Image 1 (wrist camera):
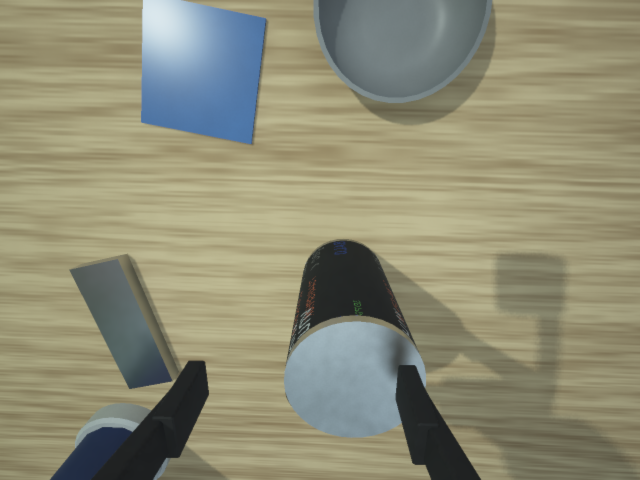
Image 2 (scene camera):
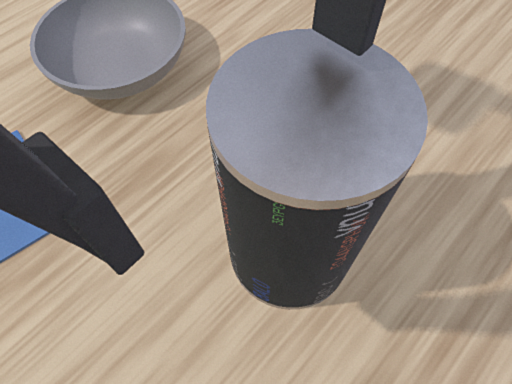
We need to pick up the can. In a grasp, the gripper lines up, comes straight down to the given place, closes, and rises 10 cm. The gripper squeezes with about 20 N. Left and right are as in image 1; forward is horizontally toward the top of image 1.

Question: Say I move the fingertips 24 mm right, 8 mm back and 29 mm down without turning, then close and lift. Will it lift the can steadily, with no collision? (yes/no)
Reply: yes

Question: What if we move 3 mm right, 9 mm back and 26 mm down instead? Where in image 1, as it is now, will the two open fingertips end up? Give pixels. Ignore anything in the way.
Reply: [233, 356] and [390, 360]

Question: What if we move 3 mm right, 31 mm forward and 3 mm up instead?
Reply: [205, 320] and [411, 324]
